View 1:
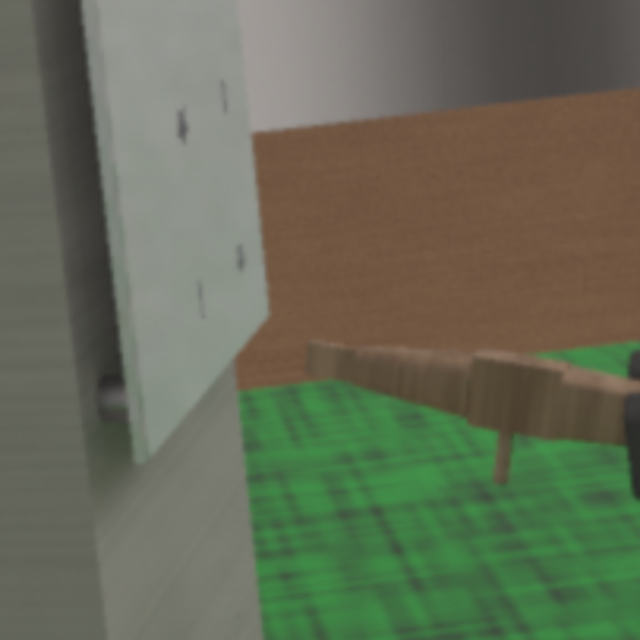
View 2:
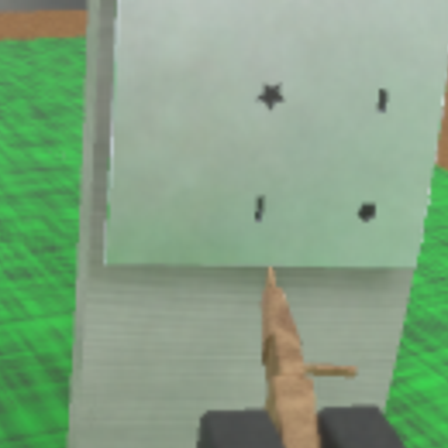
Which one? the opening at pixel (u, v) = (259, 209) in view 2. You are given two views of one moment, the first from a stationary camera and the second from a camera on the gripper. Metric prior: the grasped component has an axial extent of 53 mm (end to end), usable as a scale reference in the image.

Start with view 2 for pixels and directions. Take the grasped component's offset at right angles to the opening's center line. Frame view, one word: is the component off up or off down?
down
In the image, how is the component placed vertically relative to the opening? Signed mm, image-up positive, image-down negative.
-7 mm
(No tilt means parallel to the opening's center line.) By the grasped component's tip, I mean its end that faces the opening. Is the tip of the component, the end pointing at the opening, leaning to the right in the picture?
Yes
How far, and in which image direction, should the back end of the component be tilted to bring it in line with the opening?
6° to the right
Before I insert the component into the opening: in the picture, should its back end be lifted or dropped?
Lifted
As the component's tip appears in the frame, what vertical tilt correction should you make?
Tip tilted down
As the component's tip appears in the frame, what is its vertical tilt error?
Tip tilted up
